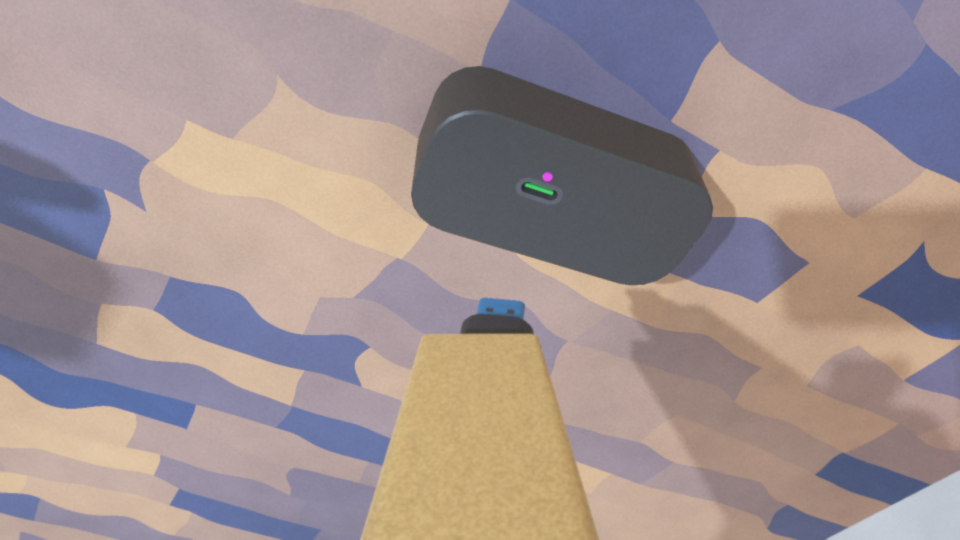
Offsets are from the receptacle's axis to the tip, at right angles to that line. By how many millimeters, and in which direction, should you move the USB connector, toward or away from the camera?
4 mm away from the camera
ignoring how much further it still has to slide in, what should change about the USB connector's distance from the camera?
make it farther
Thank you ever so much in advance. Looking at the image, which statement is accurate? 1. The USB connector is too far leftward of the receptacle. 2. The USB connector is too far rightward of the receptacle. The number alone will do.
1
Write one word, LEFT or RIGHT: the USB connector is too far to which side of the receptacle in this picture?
LEFT
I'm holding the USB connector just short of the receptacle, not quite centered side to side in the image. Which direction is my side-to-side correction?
Rightward.
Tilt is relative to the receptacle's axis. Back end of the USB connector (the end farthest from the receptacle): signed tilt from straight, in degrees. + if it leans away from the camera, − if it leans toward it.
-4°
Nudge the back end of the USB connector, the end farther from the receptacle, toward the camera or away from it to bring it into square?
Away from it
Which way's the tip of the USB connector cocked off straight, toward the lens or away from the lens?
Away
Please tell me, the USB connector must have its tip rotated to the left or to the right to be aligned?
To the left.
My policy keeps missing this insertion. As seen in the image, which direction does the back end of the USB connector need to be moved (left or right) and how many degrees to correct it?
Right, 7 degrees
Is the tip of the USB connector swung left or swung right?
It's swung right.
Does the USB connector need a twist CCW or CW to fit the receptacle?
It needs a 21° twist CW.
